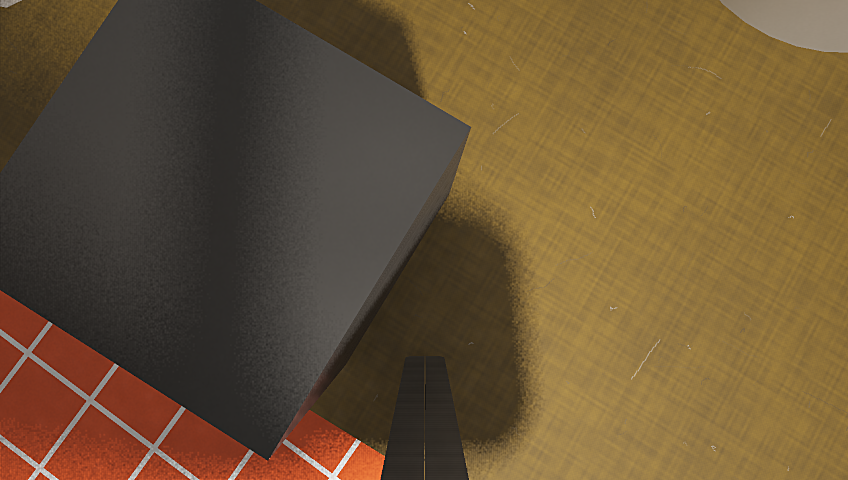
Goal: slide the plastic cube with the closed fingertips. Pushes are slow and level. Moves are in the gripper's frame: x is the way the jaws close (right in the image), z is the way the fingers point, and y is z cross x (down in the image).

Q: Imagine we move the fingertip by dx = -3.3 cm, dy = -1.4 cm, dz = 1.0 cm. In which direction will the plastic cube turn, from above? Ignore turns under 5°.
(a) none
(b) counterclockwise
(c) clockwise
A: c

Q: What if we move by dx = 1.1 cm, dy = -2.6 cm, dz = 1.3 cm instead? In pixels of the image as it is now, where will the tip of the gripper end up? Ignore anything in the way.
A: (462, 265)

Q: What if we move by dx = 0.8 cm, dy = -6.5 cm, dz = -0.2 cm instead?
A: (462, 151)

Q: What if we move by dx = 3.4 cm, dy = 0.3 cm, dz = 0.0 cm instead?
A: (537, 368)
